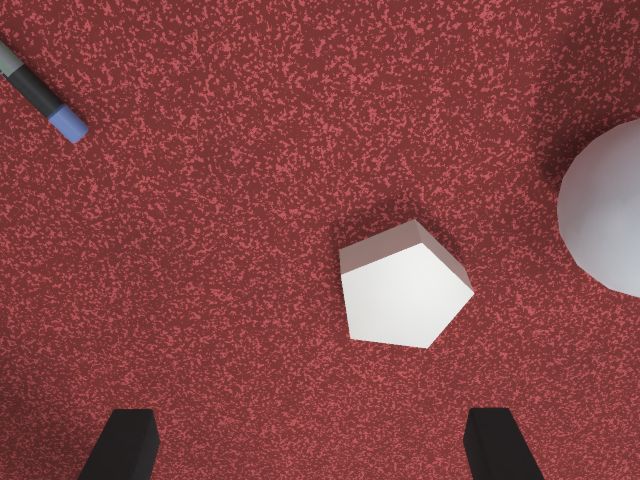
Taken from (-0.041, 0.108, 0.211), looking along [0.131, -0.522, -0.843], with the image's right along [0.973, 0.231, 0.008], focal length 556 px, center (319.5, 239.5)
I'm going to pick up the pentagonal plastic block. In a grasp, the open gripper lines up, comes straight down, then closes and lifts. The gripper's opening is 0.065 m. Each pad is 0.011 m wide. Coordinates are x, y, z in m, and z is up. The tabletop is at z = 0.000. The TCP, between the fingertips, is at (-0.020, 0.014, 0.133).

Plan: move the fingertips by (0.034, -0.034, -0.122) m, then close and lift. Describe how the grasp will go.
A finger hits the pentagonal plastic block on the way in.
